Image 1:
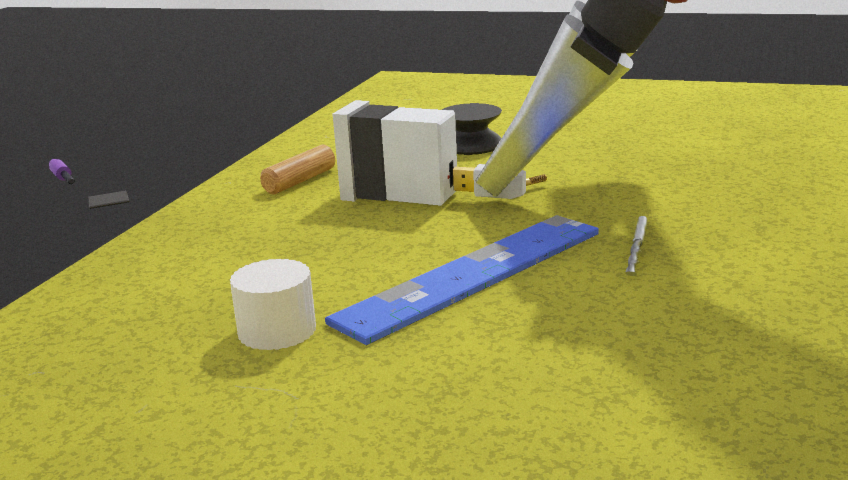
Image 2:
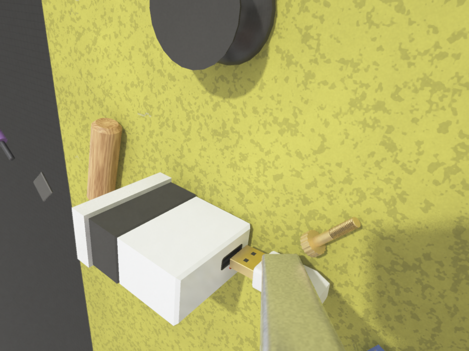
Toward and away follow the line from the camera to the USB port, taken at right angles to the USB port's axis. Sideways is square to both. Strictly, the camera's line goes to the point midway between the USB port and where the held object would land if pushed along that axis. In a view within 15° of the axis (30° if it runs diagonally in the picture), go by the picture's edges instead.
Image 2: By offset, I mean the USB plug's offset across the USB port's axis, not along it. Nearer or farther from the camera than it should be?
farther
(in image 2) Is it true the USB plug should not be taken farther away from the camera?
Yes
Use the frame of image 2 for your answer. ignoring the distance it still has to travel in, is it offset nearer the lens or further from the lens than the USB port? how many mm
further from the lens, 2 mm
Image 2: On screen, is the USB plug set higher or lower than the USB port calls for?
higher
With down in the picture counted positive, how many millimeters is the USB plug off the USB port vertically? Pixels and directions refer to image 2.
-2 mm
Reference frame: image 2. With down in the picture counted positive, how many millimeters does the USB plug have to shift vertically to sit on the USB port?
2 mm
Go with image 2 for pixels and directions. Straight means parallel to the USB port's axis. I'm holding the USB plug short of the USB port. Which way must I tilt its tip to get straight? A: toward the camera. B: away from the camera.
A
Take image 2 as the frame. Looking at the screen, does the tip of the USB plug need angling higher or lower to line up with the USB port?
Higher
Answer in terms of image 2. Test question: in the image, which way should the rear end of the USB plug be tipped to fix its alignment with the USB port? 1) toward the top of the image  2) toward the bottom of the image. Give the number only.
2
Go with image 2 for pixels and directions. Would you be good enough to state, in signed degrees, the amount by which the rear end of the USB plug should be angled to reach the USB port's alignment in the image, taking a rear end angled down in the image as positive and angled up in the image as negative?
+3°
